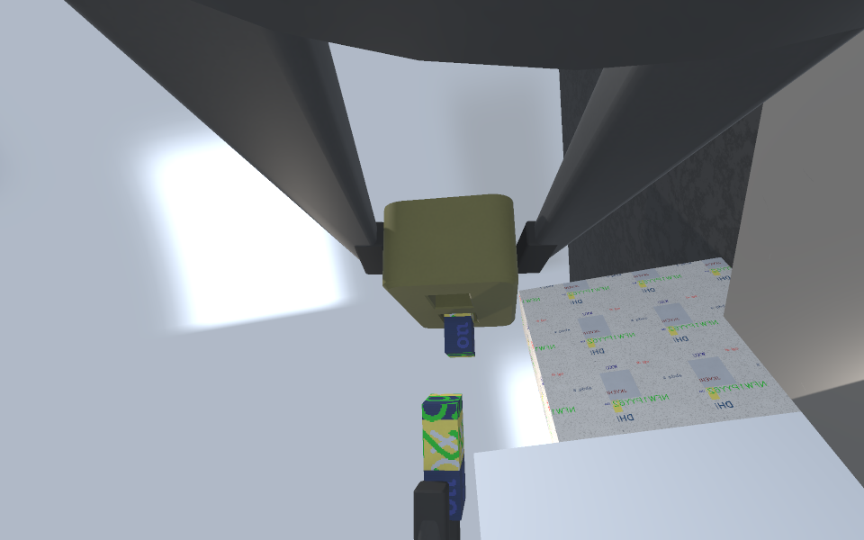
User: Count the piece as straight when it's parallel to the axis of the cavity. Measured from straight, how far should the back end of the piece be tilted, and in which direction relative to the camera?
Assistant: 12°, toward the camera
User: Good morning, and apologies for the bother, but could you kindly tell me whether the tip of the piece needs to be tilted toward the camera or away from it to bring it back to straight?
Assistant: Away
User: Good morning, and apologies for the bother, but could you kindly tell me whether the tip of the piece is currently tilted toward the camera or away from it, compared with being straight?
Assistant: Toward
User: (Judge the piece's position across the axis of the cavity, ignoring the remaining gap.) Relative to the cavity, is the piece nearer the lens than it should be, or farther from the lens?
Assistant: Nearer
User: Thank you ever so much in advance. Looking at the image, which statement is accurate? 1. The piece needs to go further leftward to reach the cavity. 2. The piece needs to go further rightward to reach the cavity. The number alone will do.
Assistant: 2
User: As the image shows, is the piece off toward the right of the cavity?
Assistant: No
